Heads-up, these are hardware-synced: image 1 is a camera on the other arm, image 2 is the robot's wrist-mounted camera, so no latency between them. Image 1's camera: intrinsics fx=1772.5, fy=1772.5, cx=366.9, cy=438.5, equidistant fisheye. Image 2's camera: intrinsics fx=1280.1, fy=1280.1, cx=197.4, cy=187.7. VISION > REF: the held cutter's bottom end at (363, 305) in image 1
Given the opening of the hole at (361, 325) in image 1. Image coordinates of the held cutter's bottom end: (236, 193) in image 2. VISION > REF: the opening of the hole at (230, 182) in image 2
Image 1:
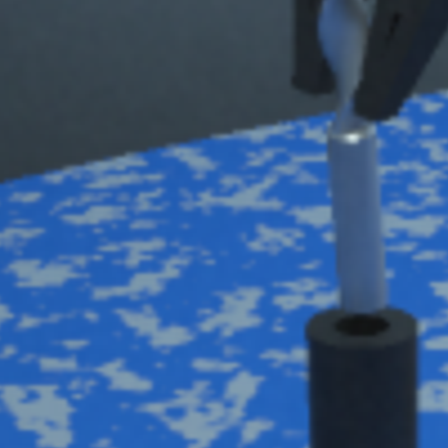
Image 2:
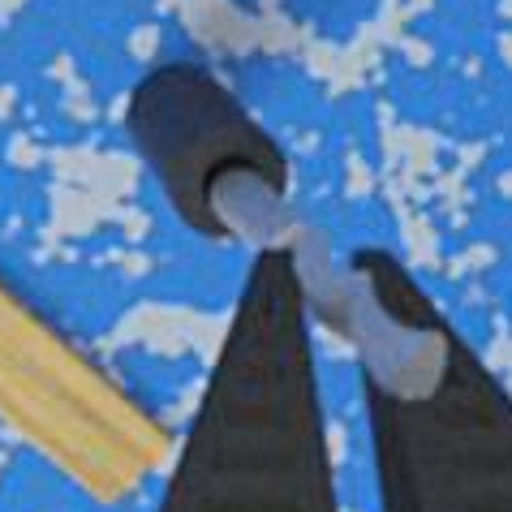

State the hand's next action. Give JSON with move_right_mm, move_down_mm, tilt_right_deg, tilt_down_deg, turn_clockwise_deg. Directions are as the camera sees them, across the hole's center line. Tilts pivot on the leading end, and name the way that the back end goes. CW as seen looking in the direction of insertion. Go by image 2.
{"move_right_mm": 0.1, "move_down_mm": -0.6, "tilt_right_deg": 2, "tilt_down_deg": 7, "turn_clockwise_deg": 0}
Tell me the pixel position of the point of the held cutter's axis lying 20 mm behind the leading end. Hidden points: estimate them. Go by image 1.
(355, 189)
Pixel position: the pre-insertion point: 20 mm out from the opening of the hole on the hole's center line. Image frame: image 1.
(359, 204)
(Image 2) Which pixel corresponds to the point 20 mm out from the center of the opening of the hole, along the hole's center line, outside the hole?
(273, 236)
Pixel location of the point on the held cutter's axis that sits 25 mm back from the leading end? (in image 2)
(287, 242)
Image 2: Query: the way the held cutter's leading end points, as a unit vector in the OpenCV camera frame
[-0.22, -0.24, 0.95]
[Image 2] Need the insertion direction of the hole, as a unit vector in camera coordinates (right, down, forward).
[-0.25, -0.35, 0.90]
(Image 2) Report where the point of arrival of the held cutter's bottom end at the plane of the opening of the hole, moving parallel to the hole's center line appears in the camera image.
(230, 186)
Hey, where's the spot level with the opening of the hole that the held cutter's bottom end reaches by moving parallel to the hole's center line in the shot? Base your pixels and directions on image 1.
(364, 324)
